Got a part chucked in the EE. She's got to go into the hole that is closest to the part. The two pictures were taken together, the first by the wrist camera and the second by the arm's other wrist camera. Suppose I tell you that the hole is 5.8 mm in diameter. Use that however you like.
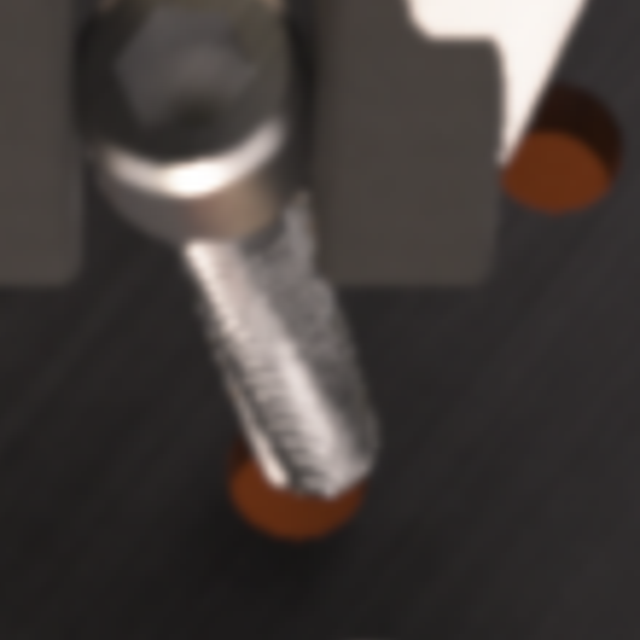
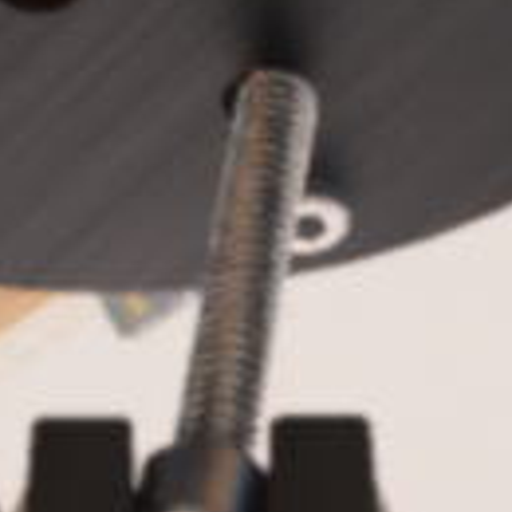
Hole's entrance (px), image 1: [297, 470]
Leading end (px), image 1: [318, 441]
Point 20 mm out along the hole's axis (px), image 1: [314, 279]
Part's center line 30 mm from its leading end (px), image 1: [205, 128]
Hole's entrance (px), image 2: [265, 100]
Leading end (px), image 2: [279, 95]
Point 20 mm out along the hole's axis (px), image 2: [271, 350]
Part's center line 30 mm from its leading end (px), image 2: [207, 484]
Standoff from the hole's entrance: 0.5 mm
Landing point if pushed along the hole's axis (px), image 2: [279, 89]
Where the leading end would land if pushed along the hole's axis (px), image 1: [317, 446]

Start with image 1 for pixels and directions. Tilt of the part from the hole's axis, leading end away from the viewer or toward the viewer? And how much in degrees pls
Away, 1°

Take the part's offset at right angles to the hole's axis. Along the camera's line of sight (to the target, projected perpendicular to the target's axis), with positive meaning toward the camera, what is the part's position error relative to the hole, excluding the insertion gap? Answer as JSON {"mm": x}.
{"mm": -1.1}

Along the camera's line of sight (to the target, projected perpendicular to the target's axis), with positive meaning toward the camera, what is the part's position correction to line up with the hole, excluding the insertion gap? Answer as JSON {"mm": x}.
{"mm": 1.1}

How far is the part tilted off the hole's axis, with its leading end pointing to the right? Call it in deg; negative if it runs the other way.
+9

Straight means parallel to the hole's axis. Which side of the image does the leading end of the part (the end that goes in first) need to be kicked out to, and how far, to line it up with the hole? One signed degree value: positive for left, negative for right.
9°
